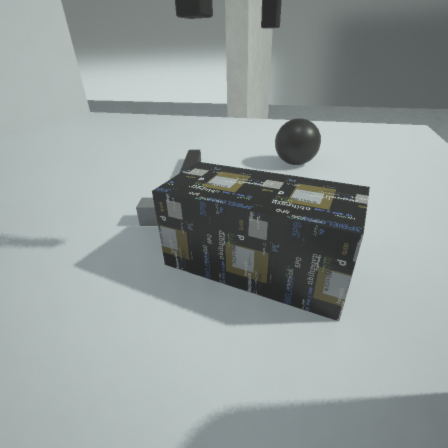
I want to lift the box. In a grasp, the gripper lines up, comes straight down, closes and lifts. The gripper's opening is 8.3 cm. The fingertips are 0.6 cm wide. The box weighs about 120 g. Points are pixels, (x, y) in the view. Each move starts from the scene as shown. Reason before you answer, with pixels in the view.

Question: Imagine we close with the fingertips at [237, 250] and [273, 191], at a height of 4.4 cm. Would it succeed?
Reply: Way in: clear.
The fingers overlap it by 1.9 cm from their tips.
Width at the pads: 6.0 cm
Once gripped, the pads press on it head-on.
Weight: about 120 g
Center of mass: [257, 229], 0.1 cm horizontally from the middle of where it's gripped
The pads can hold that.
Answer: Yes

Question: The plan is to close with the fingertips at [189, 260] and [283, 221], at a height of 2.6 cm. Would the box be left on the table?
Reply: Way in: a finger hits the box at [284, 174].
Answer: Yes

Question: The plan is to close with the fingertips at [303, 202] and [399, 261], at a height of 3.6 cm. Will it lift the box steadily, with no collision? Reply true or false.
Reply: Way in: clear.
The fingers overlap it by 2.7 cm from their tips.
They meet a corner or a slope.
That's too steep for friction to hold.
Answer: false

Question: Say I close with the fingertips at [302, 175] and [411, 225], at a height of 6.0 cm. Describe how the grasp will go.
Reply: Way in: clear.
The fingers overlap it by 0.4 cm from their tips.
They meet a corner or a slope.
That's too steep for friction to hold.
Answer: It slips out as the fingers close.

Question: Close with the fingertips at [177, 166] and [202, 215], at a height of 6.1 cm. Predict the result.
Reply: Way in: clear.
The fingers overlap it by 0.2 cm from their tips.
They meet a corner or a slope.
That's too steep for friction to hold.
Answer: It slips out as the fingers close.

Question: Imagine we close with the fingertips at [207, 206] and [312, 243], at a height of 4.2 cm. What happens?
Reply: Way in: a finger hits the box at [192, 178].
Answer: A finger hits the box on the way in.
